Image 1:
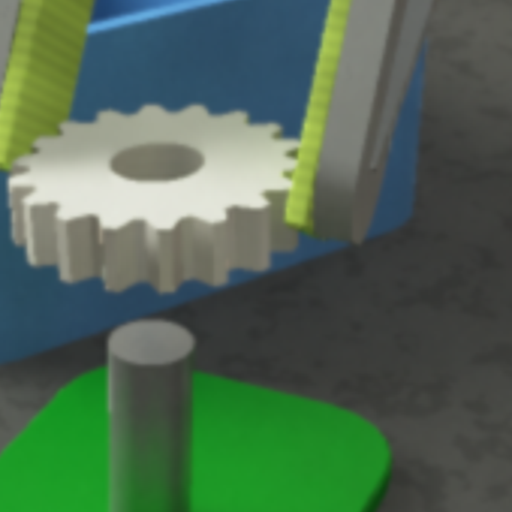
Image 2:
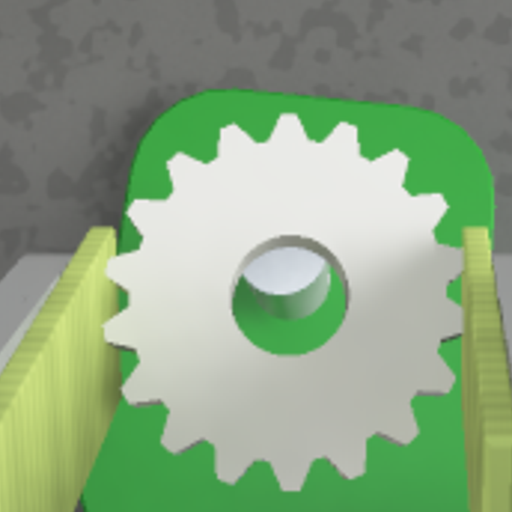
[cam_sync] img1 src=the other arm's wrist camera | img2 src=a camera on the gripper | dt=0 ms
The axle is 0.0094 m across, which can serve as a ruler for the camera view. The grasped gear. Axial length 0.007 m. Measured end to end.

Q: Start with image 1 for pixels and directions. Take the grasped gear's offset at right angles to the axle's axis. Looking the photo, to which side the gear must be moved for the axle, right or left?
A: Left

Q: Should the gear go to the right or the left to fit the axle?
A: It should go to the left.

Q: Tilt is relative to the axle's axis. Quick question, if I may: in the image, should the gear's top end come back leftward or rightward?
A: It should come back 3° rightward.

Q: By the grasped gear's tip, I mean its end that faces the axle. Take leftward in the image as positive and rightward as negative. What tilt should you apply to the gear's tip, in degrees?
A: 3°

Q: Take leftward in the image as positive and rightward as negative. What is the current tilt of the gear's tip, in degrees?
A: -3°

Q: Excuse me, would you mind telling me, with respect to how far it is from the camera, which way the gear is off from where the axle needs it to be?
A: Too far from the camera

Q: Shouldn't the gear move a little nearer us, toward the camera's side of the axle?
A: Yes

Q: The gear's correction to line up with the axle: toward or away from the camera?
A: Toward
